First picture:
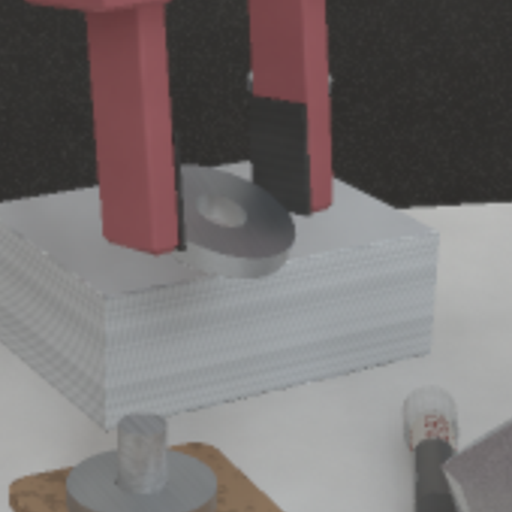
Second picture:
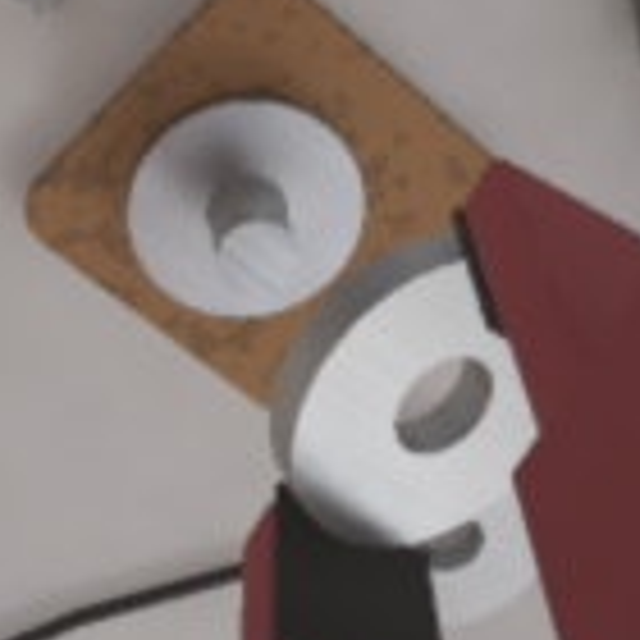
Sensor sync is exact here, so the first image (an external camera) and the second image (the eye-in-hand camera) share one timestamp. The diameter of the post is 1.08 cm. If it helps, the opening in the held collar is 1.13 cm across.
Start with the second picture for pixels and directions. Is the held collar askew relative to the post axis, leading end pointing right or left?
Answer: left

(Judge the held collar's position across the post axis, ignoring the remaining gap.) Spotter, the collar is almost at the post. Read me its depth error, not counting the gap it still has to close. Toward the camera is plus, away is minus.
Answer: +6 mm

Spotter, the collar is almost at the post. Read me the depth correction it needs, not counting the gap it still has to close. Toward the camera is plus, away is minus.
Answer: -6 mm

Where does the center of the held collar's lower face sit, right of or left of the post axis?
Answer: right

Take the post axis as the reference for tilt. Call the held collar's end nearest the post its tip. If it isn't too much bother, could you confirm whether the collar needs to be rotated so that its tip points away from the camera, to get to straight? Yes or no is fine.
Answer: Yes

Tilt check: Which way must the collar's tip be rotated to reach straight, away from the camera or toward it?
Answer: The tip must be rotated 10° away from the camera.

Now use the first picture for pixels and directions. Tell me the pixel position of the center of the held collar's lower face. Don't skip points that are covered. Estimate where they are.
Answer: (213, 231)

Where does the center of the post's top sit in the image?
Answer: (142, 423)

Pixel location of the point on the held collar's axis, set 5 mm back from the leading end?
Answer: (220, 212)

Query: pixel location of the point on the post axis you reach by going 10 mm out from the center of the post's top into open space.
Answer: (143, 381)

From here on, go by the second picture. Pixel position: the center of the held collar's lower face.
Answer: (415, 374)

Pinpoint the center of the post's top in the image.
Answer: (257, 259)

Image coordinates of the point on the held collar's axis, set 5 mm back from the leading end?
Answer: (442, 403)

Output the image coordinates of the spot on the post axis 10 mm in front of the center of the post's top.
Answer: (265, 297)

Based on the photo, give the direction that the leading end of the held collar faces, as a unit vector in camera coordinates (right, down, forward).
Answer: [-0.45, -0.37, 0.81]

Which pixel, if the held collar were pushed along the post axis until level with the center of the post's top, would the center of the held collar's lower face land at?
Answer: (347, 192)

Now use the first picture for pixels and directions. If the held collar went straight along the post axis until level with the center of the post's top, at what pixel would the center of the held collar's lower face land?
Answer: (208, 416)
